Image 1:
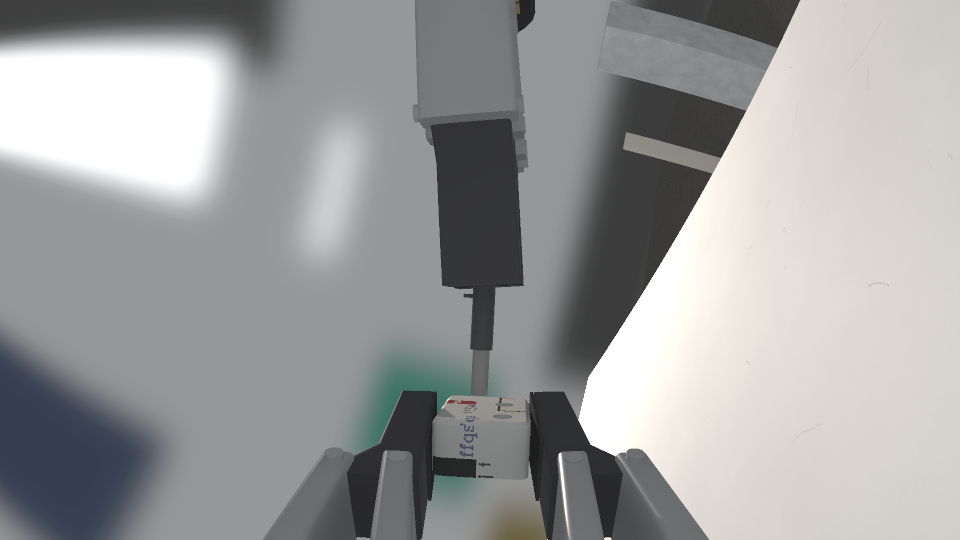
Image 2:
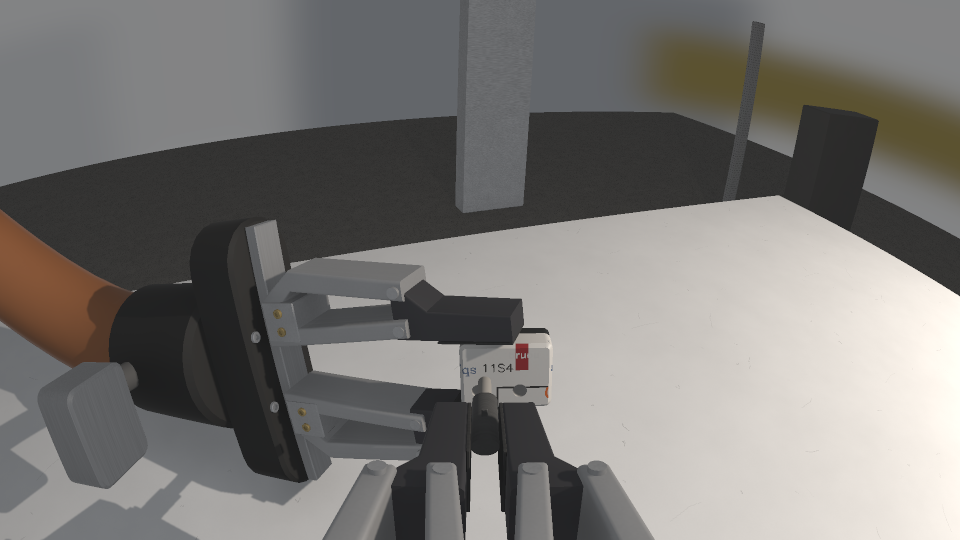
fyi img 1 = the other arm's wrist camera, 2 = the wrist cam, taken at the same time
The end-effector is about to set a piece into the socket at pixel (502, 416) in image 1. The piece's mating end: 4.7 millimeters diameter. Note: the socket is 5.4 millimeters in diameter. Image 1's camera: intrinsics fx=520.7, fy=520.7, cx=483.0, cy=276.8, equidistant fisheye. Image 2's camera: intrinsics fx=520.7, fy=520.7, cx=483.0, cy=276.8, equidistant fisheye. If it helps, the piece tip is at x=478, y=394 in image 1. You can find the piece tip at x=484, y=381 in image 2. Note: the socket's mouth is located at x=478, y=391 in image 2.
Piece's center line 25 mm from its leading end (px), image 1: x=483, y=305
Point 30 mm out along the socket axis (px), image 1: x=506, y=308
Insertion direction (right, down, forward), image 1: [-0.03, 1.00, -0.02]
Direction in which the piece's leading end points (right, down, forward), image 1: [-0.05, 1.00, -0.04]
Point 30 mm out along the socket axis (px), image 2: x=476, y=435
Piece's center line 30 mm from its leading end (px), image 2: x=485, y=428
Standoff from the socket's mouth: 6 mm
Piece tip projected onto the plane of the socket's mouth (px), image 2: x=484, y=374
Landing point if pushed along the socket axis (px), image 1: x=478, y=413

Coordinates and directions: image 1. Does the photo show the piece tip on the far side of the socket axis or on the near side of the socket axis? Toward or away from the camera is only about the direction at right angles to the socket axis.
Far side

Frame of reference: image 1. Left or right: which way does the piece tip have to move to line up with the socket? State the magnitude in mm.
Right, 7 mm

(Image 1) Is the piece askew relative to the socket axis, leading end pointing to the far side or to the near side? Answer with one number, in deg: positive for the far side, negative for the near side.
-1

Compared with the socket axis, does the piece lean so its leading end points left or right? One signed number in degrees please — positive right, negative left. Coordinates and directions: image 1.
-1
